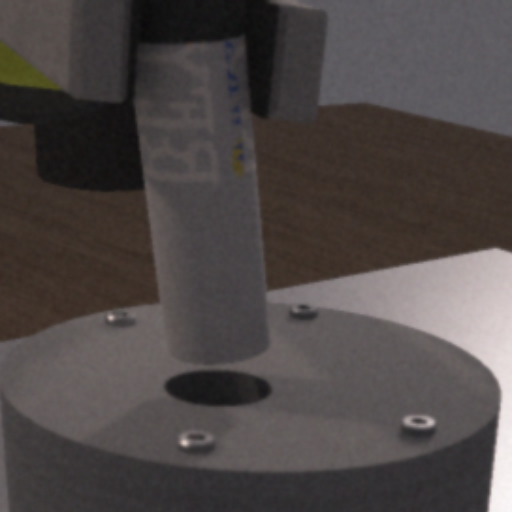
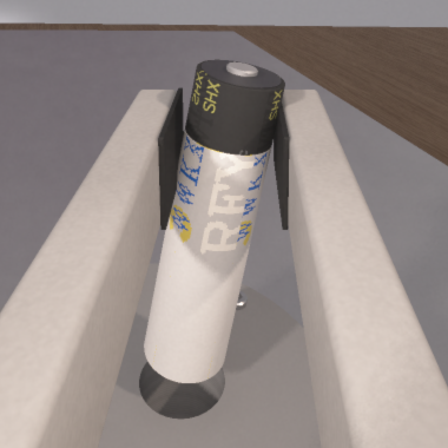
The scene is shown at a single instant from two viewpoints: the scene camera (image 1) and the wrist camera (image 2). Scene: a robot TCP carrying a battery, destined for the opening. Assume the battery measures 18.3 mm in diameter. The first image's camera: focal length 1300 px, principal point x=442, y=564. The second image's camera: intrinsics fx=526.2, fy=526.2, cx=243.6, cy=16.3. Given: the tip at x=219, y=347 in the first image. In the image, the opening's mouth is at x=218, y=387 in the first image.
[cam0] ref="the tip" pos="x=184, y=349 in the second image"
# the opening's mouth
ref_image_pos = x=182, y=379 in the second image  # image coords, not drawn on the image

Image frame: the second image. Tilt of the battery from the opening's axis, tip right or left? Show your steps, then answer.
Tip at x=184, y=349
50 mm back along its center line: x=227, y=141
If it were straight, that would be at x=200, y=137
The difference has a component of 26.7 px right
At about 4.84 px/mm, that's 26.7 / 4.84 = 5.5 mm
Its upper end leans asin(5.5 / 50) = 6° that way, so its tip points left
Answer: left
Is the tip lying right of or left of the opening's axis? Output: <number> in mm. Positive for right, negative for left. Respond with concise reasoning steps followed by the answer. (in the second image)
Tip at x=184, y=349, opening at x=182, y=379
Gap along the axis ≈ 7.6 mm
Pushed straight in, it lands at x=182, y=378
Its miss has a component of 0.1 px right
Scale that way ≈ 4.45 px/mm
Offset = 0.1 / 4.45 = 0.0 mm
Answer: 0.0
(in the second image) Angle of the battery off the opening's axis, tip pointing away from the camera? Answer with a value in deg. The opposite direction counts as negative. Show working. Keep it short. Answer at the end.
If it were straight, the battery would be seen about 48° from end-on
It's seen about 47° from end-on
Its upper end leans 48 - 47 = 1° closer to the camera, so its tip points farther from the camera
Answer: 1
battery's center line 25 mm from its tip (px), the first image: x=203, y=205
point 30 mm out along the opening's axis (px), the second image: x=191, y=259
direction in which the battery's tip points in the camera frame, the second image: [-0.20, 0.97, 0.17]
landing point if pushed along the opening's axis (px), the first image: x=219, y=388
